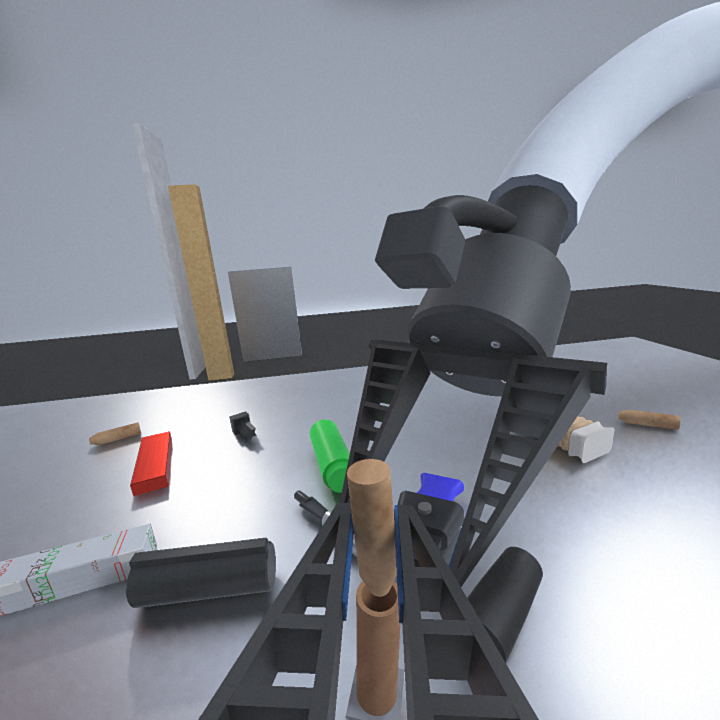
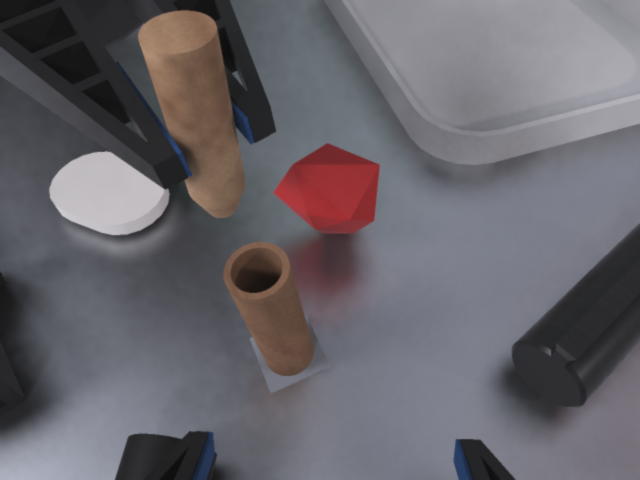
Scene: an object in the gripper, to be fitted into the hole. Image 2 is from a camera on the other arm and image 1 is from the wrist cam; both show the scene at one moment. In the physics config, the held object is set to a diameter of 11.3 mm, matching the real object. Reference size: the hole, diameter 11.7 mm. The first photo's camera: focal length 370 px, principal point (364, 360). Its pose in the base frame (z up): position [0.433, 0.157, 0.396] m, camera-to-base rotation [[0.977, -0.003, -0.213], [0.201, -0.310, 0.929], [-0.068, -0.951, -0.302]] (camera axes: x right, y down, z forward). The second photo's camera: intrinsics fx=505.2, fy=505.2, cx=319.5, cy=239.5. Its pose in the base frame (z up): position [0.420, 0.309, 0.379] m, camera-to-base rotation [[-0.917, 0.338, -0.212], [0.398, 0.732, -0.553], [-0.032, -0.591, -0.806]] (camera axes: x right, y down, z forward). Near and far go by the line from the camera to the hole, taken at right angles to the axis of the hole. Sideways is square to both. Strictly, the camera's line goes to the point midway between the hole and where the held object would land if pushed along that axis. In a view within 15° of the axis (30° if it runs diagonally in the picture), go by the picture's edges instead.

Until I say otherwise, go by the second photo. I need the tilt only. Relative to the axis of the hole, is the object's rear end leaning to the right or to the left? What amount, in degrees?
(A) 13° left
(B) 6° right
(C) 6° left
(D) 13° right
B

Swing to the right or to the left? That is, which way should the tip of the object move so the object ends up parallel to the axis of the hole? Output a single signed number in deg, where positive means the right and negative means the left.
6

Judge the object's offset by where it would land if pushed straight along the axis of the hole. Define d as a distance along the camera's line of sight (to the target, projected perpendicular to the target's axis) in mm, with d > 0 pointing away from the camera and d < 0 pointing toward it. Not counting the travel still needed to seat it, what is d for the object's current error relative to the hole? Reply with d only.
8.6

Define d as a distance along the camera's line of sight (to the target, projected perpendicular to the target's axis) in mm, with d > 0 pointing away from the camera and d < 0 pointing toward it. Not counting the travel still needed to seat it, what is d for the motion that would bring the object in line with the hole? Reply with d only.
-8.6
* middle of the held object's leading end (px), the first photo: (380, 587)
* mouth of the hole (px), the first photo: (378, 594)
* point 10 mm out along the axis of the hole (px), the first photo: (379, 571)
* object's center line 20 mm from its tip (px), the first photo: (374, 531)
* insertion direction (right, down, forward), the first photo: [0.00, 0.95, 0.32]
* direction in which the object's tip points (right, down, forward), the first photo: [0.09, 0.95, 0.29]
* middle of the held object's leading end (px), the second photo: (222, 207)
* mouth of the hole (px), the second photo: (256, 269)
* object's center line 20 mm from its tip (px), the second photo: (203, 133)
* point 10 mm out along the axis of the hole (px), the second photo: (246, 244)
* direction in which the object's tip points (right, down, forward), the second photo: [0.01, 0.60, 0.80]
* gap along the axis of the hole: 13.6 mm
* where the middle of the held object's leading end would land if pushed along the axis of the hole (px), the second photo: (238, 243)
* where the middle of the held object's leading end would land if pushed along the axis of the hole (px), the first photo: (379, 621)
